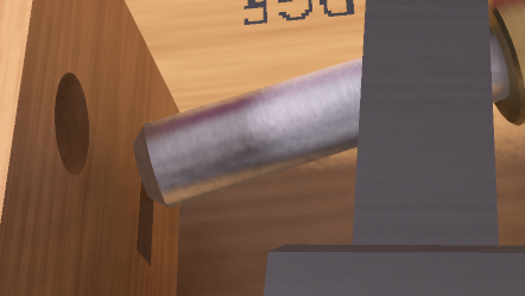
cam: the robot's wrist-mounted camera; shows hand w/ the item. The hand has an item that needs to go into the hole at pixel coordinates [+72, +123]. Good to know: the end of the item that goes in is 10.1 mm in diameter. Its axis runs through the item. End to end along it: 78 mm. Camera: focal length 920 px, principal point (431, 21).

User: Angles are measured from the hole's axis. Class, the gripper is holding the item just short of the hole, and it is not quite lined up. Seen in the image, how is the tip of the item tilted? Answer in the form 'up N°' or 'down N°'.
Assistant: down 12°
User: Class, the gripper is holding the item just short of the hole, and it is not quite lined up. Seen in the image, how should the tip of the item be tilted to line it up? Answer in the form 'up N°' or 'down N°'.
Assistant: up 12°
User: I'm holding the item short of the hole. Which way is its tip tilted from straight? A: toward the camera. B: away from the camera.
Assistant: A
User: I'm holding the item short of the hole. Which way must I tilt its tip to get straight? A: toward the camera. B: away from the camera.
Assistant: B
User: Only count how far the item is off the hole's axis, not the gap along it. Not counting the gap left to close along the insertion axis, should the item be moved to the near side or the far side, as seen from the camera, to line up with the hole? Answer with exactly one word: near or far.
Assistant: near
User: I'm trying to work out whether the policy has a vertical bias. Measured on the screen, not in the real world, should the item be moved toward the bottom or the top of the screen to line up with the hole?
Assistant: Top
